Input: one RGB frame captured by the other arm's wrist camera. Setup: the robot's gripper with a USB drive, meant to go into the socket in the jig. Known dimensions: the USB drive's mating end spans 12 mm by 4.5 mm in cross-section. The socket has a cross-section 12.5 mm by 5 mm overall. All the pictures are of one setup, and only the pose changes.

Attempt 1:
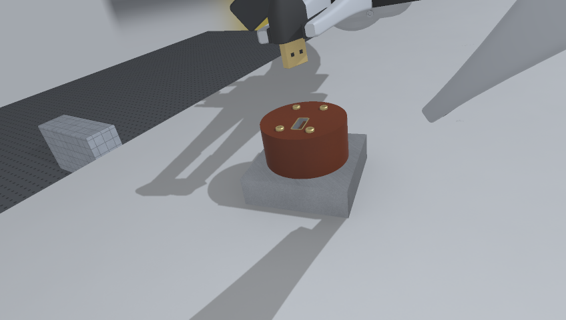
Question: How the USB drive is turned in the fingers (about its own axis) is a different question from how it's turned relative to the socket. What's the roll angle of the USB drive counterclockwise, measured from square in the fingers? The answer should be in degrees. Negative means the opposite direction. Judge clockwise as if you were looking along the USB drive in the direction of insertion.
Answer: -31.4

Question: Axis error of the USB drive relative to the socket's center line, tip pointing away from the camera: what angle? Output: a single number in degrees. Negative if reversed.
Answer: -2.6

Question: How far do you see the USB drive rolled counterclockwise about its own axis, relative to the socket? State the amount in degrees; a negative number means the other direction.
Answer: -31.4
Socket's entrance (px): [300, 123]
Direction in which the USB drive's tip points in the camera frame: [0.19, 0.87, 0.46]

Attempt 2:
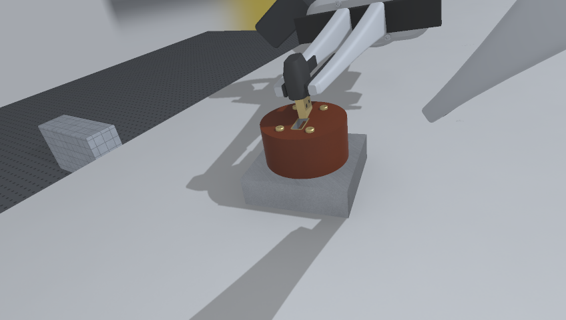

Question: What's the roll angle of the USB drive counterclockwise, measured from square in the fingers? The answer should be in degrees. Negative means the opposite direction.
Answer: +8.9

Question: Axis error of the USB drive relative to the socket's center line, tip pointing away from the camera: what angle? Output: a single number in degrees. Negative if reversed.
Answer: +0.7

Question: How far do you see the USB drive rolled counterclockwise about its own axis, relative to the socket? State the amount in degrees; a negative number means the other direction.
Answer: +2.8
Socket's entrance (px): [300, 123]
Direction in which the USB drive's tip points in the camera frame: [0.25, 0.83, 0.50]

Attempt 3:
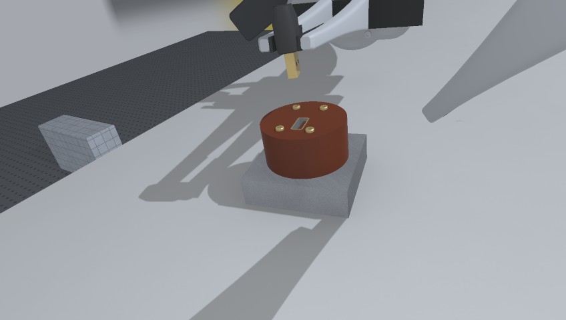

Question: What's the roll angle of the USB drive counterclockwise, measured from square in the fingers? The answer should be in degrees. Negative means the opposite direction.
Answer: +11.2

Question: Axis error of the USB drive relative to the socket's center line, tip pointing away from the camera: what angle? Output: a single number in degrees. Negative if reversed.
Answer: -4.0

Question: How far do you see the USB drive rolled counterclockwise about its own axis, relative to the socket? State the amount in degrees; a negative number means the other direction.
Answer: +11.3
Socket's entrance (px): [300, 123]
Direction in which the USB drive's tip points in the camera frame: [0.19, 0.88, 0.44]
